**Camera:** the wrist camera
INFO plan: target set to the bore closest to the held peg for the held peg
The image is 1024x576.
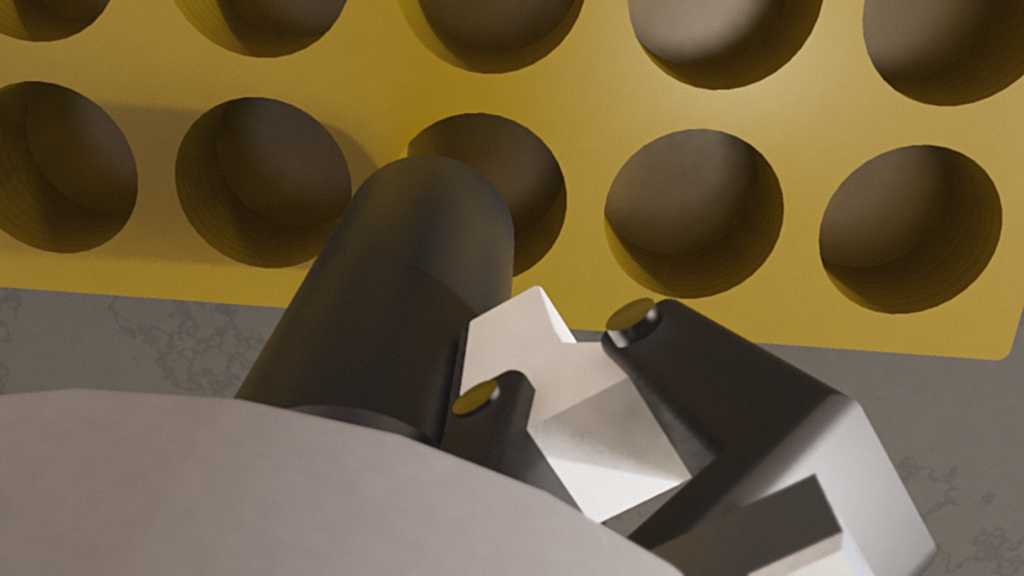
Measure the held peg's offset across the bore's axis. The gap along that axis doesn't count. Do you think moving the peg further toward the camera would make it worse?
No
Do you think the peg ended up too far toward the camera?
No
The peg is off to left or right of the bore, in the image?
Left
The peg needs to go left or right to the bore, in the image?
Right
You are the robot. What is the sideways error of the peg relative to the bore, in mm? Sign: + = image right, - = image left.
-7.1 mm
